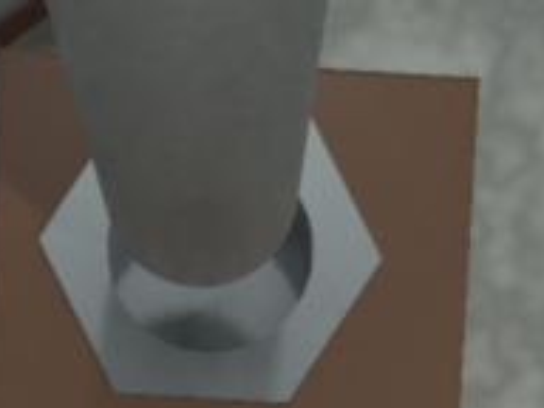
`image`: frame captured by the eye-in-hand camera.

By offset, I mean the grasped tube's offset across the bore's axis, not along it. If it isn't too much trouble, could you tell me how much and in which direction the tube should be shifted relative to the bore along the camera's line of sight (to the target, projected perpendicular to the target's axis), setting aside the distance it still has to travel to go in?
1 mm toward the camera

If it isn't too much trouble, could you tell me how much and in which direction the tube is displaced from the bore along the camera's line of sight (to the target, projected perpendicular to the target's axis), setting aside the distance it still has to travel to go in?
1 mm away from the camera

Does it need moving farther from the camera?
No.

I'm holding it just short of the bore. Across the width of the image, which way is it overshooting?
To the left.

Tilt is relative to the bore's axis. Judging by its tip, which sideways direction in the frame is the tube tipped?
Right

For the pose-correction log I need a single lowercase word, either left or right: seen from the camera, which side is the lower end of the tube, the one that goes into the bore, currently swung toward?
right

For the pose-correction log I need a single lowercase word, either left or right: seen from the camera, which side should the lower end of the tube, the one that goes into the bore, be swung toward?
left

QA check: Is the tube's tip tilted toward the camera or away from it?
The tip is tilted 2° away from the camera.

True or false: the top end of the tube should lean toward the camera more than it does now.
False
